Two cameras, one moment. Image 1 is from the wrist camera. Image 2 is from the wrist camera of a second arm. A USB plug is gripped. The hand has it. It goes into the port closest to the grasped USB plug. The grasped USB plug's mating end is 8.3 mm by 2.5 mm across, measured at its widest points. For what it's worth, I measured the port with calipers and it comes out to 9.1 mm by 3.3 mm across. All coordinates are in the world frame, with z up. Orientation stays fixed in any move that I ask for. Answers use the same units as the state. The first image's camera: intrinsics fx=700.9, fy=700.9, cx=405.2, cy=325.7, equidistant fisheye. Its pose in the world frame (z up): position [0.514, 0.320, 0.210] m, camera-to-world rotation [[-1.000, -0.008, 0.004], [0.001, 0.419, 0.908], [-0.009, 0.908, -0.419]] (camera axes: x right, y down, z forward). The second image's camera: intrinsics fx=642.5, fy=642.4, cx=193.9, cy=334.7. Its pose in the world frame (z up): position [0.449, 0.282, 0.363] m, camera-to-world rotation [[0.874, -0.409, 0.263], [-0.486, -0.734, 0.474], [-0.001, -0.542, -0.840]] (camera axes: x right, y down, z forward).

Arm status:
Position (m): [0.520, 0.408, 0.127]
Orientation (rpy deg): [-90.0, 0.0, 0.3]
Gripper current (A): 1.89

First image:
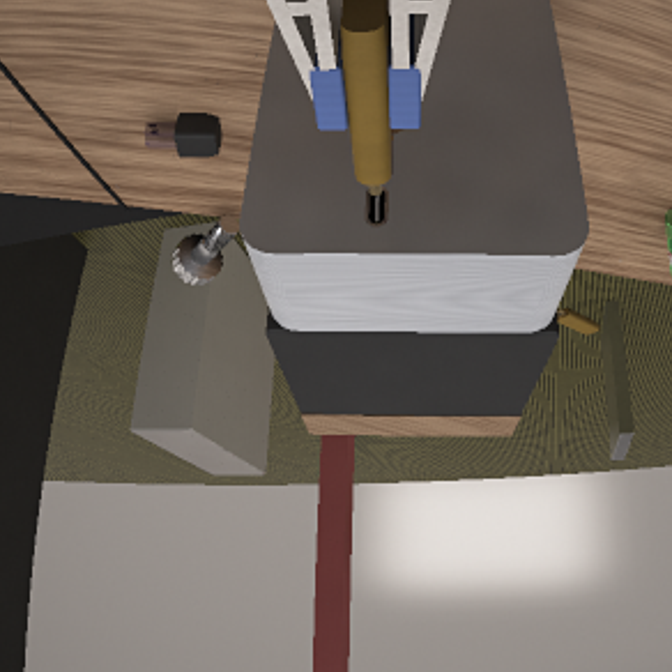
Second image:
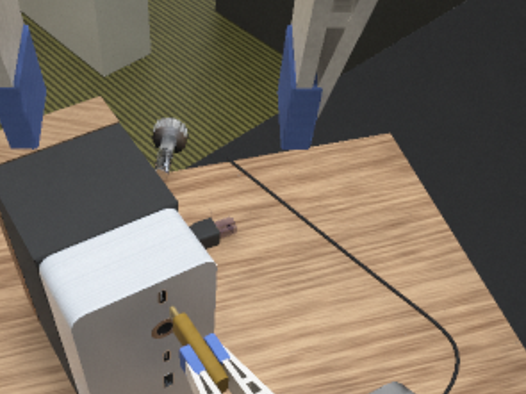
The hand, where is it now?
[0.520, 0.408, 0.127]

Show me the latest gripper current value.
1.89 A

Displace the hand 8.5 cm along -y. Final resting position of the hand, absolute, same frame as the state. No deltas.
[0.520, 0.323, 0.127]
